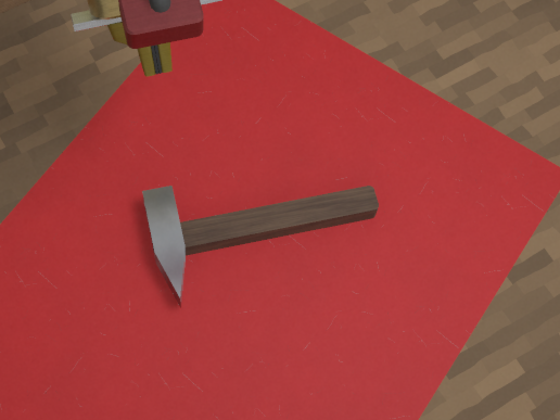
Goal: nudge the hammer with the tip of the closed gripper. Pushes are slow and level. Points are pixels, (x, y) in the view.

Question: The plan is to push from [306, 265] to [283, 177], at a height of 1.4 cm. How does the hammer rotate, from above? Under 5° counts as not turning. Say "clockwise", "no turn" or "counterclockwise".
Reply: counterclockwise
